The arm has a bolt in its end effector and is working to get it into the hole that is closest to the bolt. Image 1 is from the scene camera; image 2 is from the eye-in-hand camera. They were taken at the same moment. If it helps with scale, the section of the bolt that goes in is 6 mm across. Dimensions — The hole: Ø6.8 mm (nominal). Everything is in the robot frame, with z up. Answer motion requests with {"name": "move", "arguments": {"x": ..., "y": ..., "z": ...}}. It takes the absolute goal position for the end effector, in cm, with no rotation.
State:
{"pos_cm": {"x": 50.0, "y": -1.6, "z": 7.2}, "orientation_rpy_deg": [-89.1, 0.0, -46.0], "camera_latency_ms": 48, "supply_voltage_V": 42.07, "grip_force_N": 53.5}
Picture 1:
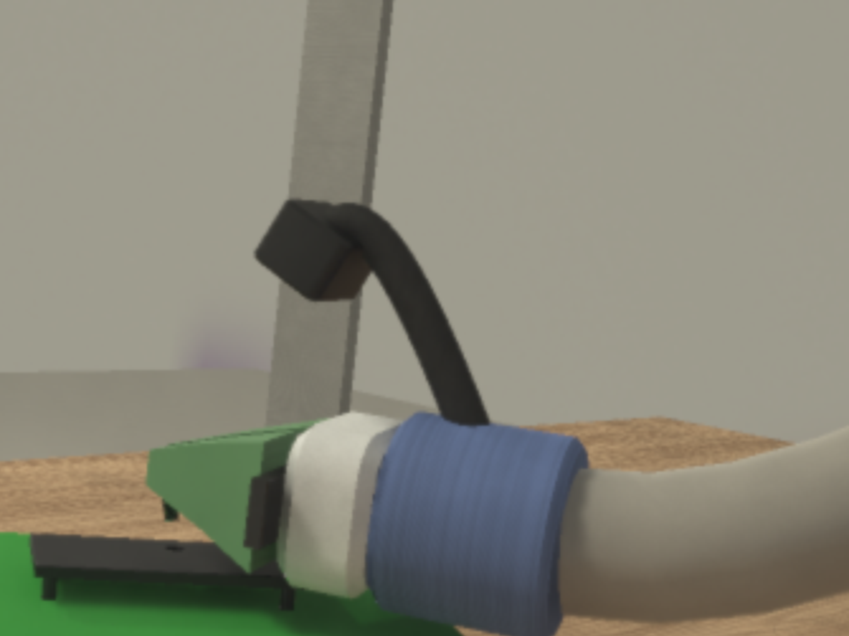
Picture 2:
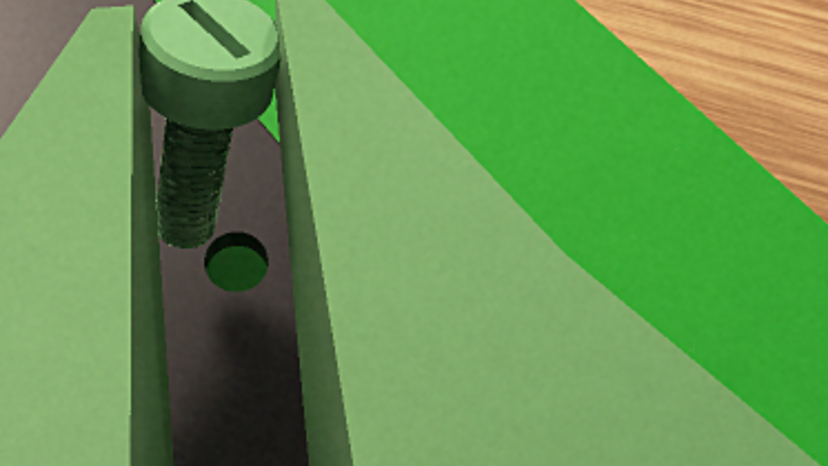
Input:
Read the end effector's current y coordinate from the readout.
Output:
-1.6
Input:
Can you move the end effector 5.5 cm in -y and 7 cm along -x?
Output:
{"name": "move", "arguments": {"x": 43.0, "y": -7.1, "z": 7.2}}
